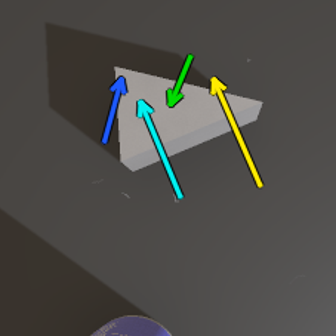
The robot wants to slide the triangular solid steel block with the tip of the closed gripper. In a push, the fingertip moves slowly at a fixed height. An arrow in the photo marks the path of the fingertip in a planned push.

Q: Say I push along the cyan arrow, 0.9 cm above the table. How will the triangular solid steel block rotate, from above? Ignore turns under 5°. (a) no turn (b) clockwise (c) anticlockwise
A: b
